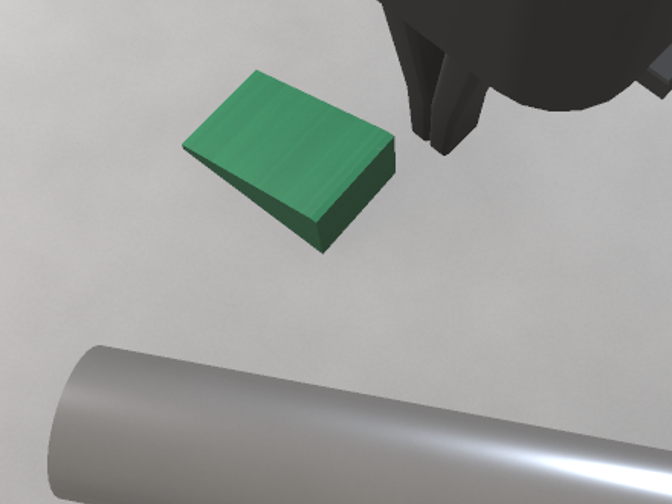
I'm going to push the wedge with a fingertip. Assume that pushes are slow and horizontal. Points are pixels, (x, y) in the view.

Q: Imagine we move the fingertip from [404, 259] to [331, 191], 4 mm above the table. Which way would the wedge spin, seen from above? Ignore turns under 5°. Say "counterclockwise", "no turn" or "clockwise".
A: no turn
